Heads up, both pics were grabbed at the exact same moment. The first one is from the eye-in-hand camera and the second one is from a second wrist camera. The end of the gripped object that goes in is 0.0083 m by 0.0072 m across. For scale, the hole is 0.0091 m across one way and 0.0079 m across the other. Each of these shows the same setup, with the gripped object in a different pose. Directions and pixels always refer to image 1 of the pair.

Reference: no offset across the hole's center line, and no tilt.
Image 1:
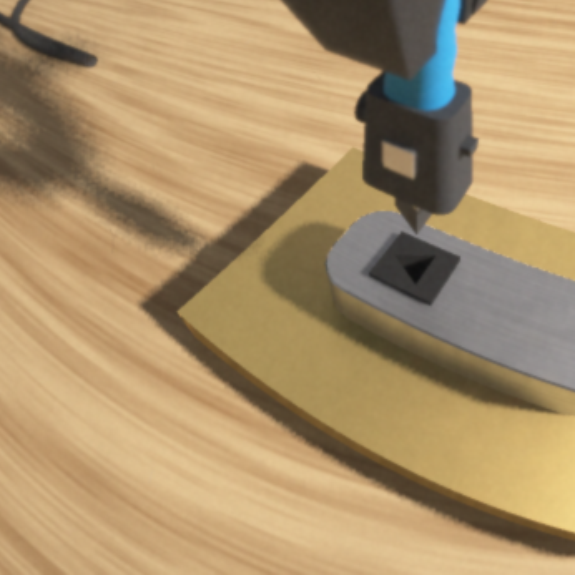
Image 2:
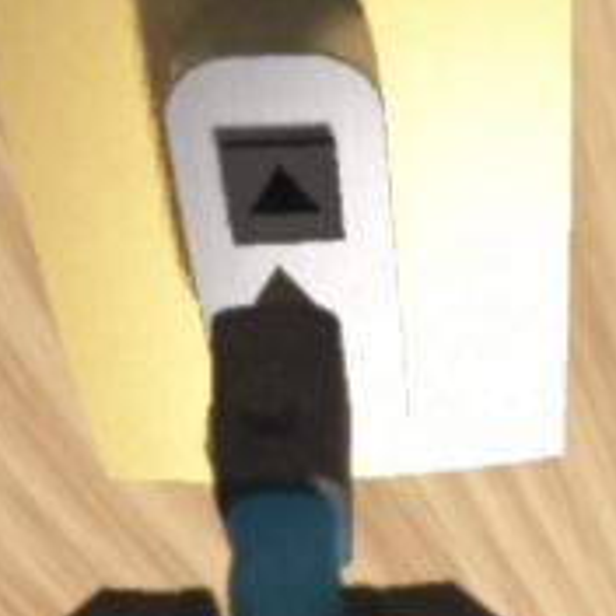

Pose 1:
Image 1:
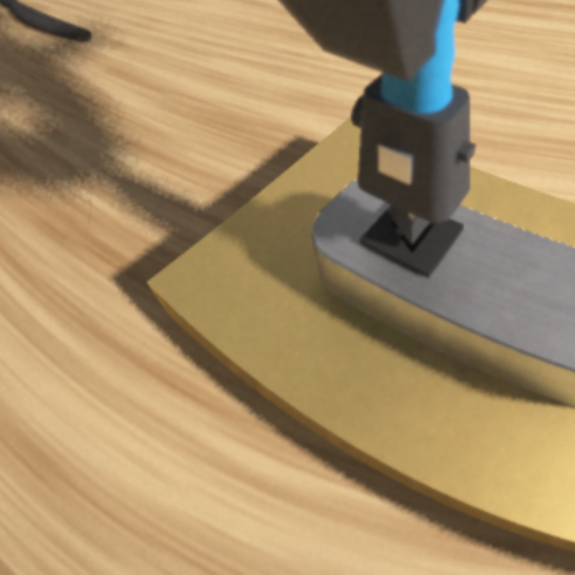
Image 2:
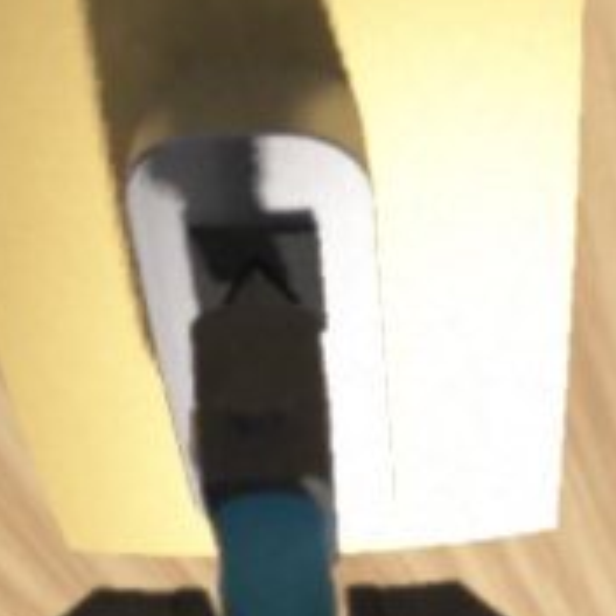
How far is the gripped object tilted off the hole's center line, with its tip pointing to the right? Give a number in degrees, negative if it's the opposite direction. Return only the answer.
0
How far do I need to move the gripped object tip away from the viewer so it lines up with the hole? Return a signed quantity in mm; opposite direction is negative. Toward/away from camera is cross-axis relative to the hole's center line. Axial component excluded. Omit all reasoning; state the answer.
-0.1
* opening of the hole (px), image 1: (412, 232)
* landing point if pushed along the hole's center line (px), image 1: (411, 232)

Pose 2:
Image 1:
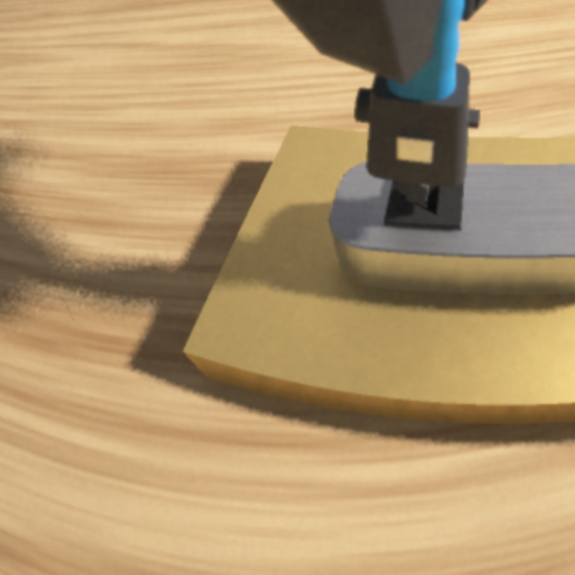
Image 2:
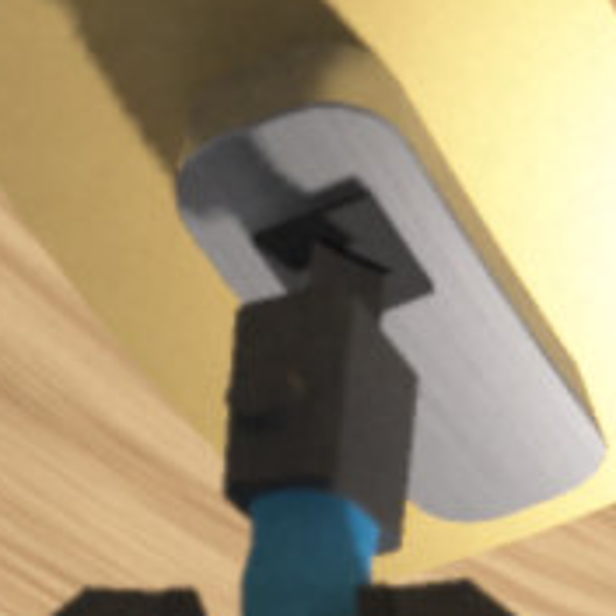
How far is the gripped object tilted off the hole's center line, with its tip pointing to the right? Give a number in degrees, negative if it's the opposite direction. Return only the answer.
-3
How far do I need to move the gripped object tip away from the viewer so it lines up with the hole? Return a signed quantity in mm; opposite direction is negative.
-0.2
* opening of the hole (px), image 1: (425, 197)
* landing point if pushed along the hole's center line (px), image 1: (416, 197)
